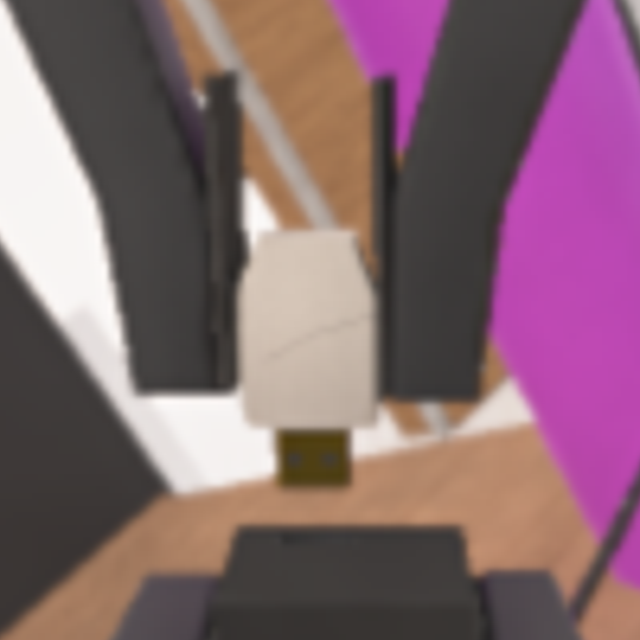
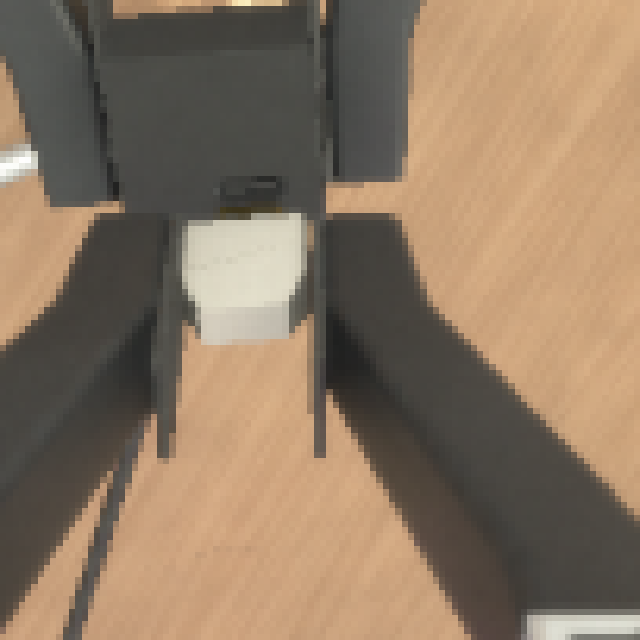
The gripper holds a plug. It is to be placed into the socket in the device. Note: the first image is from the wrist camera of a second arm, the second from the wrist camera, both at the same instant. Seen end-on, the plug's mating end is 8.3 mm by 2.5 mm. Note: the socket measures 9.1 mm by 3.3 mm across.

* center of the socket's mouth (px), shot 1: [316, 539]
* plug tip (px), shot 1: [314, 485]
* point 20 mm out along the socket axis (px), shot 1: [309, 351]
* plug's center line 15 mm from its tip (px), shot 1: [309, 342]
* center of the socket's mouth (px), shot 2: [250, 189]
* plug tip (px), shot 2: [249, 213]
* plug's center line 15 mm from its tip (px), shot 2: [246, 275]
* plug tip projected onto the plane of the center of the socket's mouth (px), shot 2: [250, 192]
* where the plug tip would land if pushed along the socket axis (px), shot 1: [316, 538]
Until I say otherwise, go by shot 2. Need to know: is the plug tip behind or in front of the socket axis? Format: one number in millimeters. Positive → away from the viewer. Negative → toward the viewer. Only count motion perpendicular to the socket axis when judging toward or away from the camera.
+0.4
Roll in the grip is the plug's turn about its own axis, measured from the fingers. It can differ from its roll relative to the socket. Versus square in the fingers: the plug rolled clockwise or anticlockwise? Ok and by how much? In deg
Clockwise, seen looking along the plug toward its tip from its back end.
5° anticlockwise
